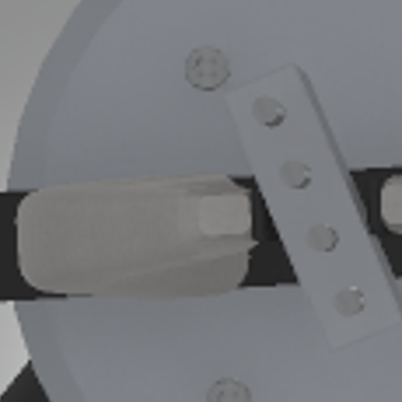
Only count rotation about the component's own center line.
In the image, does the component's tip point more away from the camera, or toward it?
toward
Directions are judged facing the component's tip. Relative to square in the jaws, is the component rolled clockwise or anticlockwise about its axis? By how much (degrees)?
anticlockwise, 19°
